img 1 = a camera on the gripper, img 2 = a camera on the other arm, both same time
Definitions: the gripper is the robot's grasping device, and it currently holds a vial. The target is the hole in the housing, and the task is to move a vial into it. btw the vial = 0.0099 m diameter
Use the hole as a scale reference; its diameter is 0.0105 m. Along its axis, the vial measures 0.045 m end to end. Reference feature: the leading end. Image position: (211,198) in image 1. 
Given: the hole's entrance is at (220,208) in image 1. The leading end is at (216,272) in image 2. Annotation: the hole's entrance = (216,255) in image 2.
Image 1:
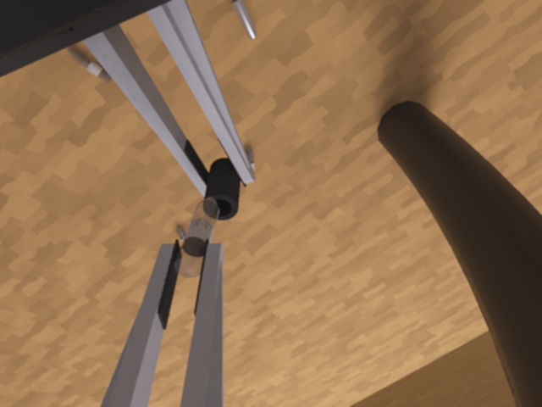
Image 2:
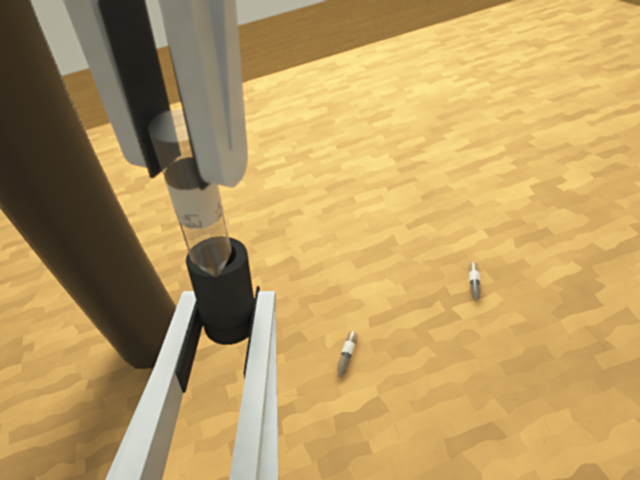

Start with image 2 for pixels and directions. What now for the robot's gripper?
Tilt the vial's tail end 8° farther from the camera, pivoting on its leading end. Move the vial 1 mm right and 7 mm farther from the camera. Then slide it straight in.
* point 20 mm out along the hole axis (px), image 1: (216,239)
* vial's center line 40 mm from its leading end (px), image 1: (191,258)
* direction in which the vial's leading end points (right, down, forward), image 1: [0.05, -0.55, 0.83]
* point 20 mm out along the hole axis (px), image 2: (204,194)
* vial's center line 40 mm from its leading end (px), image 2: (183,146)
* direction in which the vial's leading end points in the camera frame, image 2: [-0.03, 0.65, 0.76]
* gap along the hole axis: 0 mm
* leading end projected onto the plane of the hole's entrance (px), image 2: (216,273)
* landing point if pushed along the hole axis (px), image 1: (211,198)
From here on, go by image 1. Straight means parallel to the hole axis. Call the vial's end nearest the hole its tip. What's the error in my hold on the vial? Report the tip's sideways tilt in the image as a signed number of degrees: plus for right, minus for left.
5°
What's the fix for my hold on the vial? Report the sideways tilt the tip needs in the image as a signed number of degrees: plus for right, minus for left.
-5°
